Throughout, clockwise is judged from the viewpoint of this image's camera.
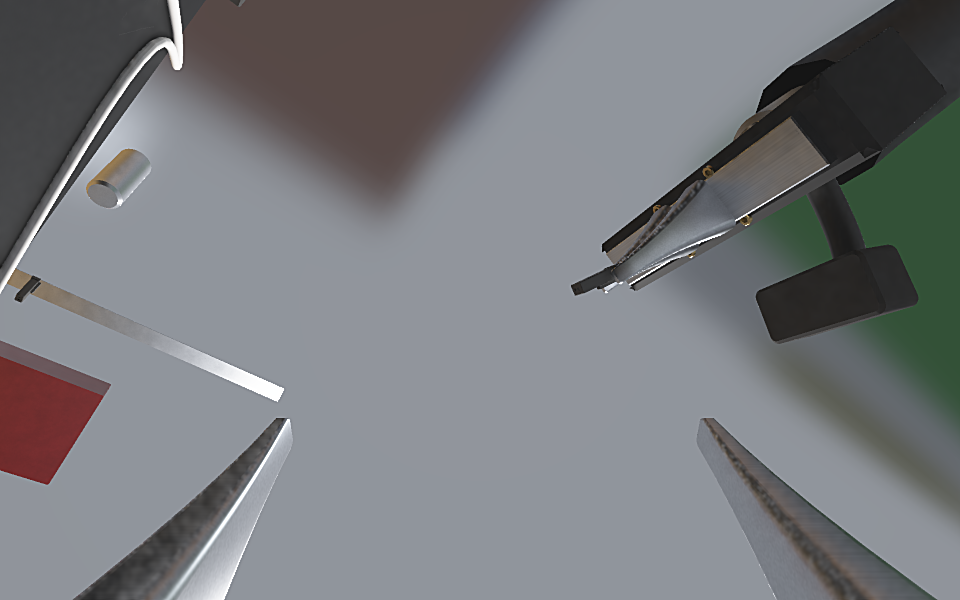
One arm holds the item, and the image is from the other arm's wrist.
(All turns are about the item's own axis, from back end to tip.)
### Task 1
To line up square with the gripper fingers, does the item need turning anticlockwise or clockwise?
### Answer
Anticlockwise
